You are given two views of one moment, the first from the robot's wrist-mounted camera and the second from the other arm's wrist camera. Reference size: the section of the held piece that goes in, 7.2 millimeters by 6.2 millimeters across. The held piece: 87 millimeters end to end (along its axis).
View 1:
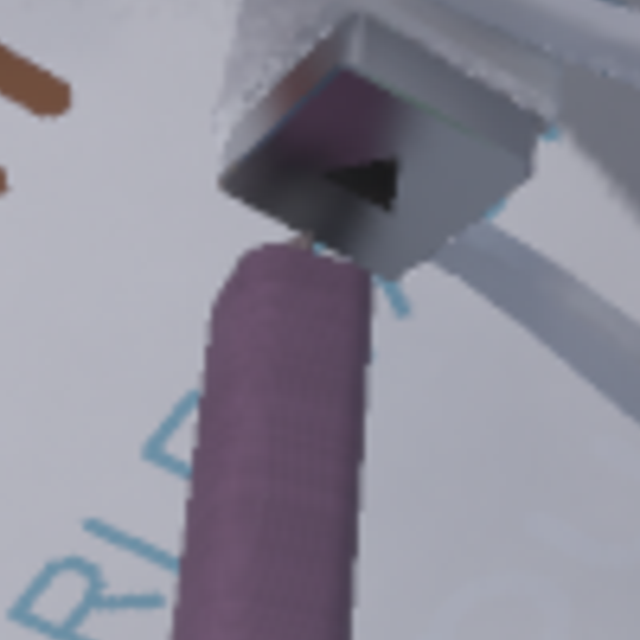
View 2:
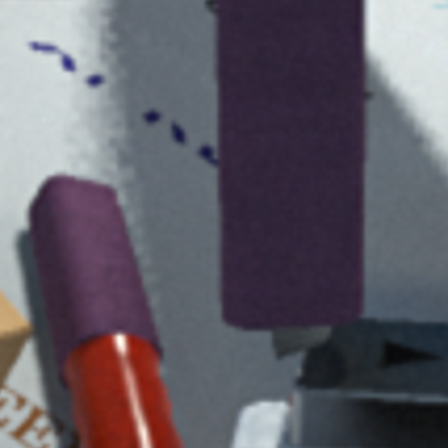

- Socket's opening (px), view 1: [370, 181]
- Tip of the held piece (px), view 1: [295, 251]
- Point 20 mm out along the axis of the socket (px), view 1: [338, 373]
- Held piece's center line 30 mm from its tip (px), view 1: [266, 558]
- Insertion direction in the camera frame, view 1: [0.18, -0.75, 0.64]
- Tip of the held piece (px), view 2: [291, 345]
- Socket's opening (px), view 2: [402, 355]
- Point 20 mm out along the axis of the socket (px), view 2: [408, 169]
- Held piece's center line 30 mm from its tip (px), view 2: [290, 71]
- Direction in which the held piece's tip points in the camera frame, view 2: [-0.02, 0.97, 0.24]
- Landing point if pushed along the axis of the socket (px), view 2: [291, 349]
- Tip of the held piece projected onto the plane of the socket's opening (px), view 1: [296, 247]

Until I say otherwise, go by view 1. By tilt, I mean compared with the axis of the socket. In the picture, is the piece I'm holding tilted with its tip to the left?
Yes

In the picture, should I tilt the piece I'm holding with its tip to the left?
No

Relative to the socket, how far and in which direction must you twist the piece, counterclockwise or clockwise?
Twist it 13° clockwise.

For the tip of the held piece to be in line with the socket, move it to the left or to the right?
Right

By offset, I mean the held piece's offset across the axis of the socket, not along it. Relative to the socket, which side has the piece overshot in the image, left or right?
Left

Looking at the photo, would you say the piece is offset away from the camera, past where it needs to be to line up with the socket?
Yes

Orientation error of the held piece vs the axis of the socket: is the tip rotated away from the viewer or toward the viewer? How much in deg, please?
Toward, 3 deg

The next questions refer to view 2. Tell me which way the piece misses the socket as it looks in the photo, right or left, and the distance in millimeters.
Left, 11.7 millimeters

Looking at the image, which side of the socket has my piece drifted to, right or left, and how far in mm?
Left, 11.7 mm

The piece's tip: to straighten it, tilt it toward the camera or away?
Toward, by 5°.

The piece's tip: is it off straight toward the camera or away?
Away, by 5°.
